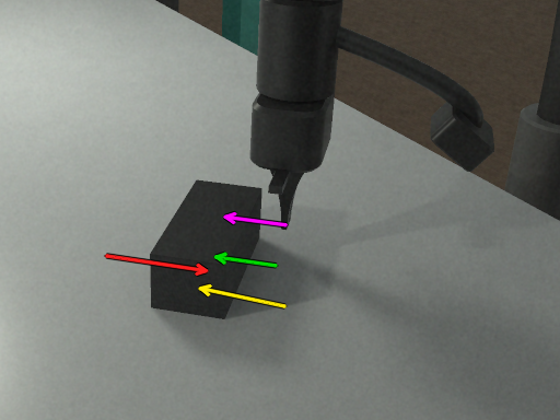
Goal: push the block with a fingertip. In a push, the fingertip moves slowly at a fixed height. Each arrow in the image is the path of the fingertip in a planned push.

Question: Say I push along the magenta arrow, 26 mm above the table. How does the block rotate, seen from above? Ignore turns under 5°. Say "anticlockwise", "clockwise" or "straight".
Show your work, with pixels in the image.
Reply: The push goes from (285, 225) to (225, 216).
In the image, it goes mostly left.
The center of mass is at (209, 244). Projected to the push's height, it's at (209, 239).
The push's line passes above the center of mass.
Pushing left, above the center of mass, turns it counterclockwise.
Answer: anticlockwise
